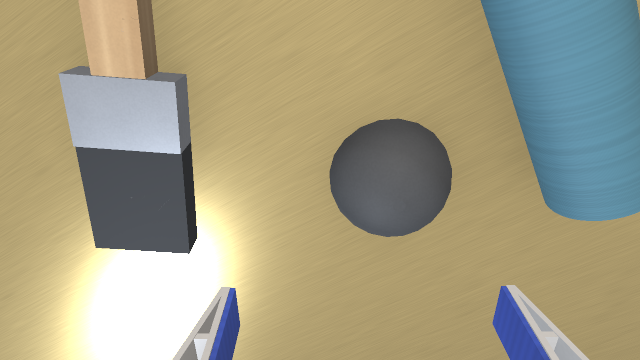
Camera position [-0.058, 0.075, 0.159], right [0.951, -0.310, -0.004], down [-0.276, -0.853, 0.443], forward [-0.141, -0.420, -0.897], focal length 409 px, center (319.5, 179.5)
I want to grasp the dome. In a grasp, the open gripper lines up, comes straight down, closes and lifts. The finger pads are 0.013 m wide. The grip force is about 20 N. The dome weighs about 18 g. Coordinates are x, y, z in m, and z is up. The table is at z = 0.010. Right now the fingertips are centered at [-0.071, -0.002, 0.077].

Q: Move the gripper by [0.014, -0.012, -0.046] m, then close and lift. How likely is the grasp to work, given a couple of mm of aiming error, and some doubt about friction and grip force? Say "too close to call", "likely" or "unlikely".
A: unlikely
